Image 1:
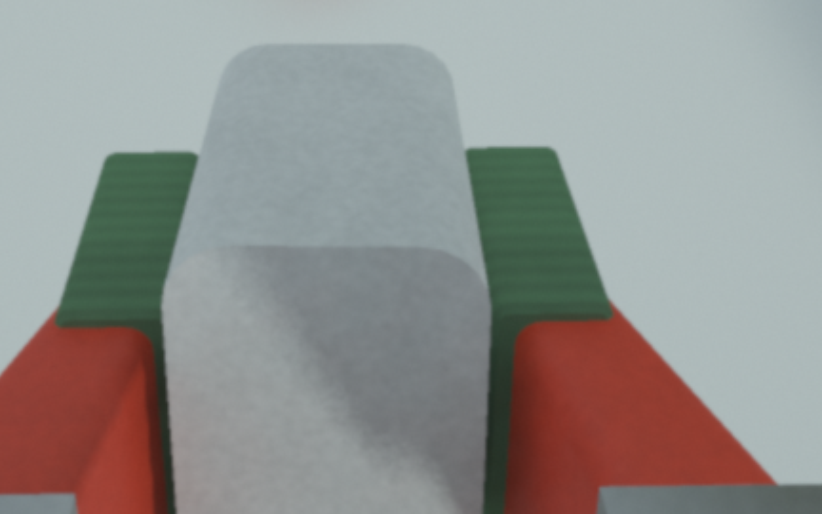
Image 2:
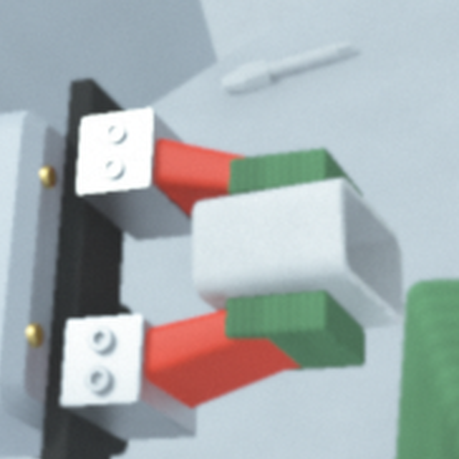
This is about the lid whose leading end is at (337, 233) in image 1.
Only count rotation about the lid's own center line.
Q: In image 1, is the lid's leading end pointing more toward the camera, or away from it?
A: Away
